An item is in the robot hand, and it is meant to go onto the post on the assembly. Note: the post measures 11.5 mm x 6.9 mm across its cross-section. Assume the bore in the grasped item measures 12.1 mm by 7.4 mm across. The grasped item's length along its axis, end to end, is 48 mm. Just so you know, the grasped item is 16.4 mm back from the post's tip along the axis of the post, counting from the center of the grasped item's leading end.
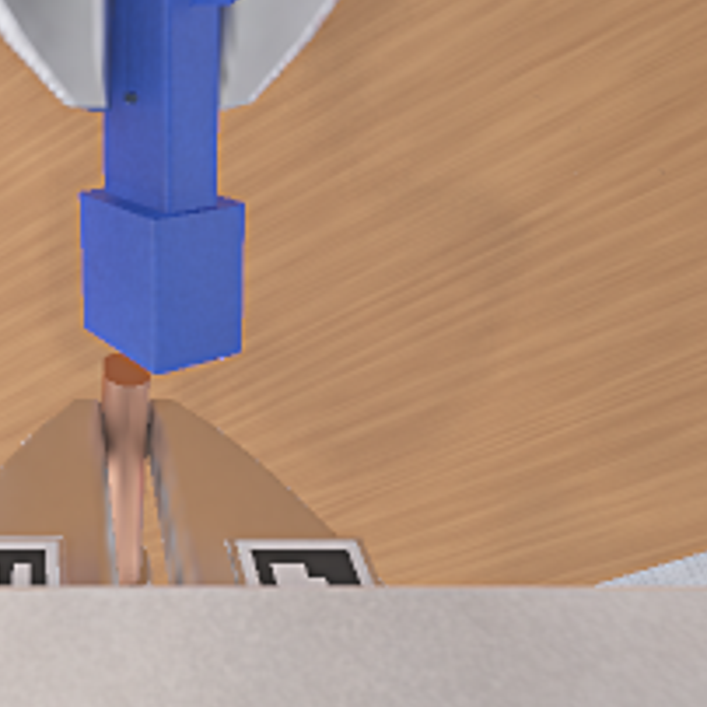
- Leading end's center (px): (159, 340)
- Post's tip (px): (126, 368)
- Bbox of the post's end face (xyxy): [102, 352, 150, 386]
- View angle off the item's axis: 67°
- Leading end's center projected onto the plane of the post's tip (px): (152, 460)
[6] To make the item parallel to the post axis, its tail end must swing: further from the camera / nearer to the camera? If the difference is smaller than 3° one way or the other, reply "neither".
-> neither
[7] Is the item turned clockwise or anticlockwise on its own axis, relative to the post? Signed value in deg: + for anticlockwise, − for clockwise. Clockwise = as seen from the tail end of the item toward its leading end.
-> 25
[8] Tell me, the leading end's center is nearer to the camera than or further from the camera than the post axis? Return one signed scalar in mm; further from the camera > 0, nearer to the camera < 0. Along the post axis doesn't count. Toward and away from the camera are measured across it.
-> -25
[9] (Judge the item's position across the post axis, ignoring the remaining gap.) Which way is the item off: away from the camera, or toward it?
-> toward
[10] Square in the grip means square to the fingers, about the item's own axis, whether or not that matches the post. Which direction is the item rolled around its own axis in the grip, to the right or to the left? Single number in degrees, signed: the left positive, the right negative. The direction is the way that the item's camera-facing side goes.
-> -20
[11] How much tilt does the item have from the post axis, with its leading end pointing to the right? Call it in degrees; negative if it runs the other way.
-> 3
